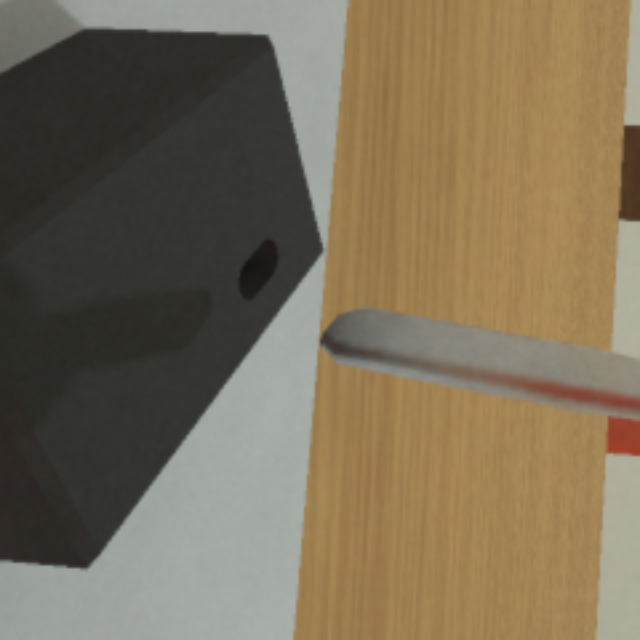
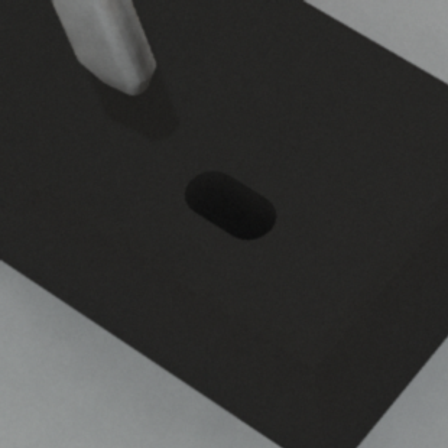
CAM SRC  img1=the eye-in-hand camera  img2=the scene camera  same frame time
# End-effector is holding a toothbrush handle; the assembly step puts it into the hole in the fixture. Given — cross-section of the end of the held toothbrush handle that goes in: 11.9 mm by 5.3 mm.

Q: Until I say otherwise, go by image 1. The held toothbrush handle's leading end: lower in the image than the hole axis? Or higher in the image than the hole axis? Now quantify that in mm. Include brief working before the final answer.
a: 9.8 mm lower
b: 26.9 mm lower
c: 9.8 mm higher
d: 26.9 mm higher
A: Leading end at [332, 331], hole at [259, 269]
Gap along the axis ≈ 19.1 mm
Pushed straight in, it lands at [222, 323]
Its miss has a component of 56.5 px toward the bottom of the picture
Scale that way ≈ 5.79 px/mm
Offset = 56.5 / 5.79 = 9.8 mm
Final answer: a
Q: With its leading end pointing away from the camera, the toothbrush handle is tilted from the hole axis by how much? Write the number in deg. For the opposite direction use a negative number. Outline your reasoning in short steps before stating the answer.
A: If it were straight, the toothbrush handle would be seen about 66° from end-on
It's seen about 59° from end-on
Its back end leans 66 - 59 = 7° nearer to the camera, so its leading end points further from the camera
Final answer: 7
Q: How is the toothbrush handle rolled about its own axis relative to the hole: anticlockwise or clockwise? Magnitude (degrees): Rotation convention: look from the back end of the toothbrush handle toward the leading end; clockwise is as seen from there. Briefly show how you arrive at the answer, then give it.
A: Across its leading end, its midline runs from [320, 345] to [344, 317]
Matched to the hole, that would run from [320, 344] to [344, 318]
So it's rolled about 2° anticlockwise
Final answer: anticlockwise, 2°
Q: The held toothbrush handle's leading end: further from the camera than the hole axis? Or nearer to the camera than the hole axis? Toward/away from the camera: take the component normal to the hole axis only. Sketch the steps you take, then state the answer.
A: Image 1: leading end at [332, 331], hole at [259, 269]
Image 2: leading end at [124, 80], hole at [230, 205]
Let g be the gap along the axis, d the offset away from image 1's camera, and s the offset downward in image 1
s ≈ 9.8 mm
In image 1 it looks 11.9 mm out along the axis: 0.88 g + 0.48 d - 0.02 s = 11.9
In image 2 it looks 18.3 mm out along the axis: 0.55 g - 0.83 d - 0.04 s = 18.3
Solving: g = 19.1 mm, d = -9.9 mm
Final answer: nearer
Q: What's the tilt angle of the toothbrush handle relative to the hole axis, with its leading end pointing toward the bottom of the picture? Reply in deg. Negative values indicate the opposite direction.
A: -6
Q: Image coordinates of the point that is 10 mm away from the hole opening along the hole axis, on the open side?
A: [312, 272]
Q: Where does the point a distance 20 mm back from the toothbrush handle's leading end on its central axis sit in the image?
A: [443, 352]
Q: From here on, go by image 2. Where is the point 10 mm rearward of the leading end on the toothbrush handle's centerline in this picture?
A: [102, 26]
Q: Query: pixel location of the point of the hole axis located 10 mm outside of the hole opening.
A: [222, 163]
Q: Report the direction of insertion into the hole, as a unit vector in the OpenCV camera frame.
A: [0.00, 0.47, 0.88]
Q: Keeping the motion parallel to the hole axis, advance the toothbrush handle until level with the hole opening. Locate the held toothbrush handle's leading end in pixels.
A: [146, 164]
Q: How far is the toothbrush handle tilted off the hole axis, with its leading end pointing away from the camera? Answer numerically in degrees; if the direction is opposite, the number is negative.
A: -7
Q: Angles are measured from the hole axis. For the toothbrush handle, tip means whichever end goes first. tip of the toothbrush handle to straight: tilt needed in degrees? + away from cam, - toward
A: +7°
